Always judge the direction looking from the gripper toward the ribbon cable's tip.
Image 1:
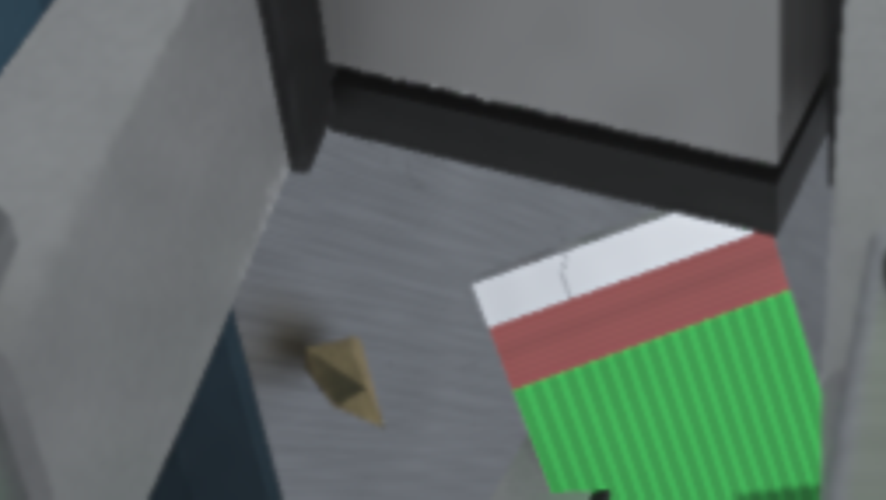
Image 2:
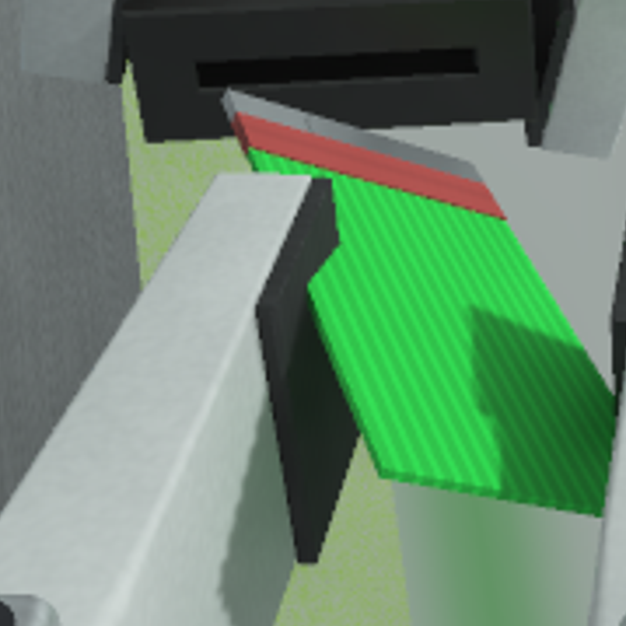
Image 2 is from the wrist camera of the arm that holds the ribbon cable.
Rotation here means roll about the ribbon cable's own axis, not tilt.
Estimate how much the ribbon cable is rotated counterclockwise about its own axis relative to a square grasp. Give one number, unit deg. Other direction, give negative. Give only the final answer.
-30
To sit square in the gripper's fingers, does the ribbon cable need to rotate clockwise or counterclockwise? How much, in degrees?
30° counterclockwise
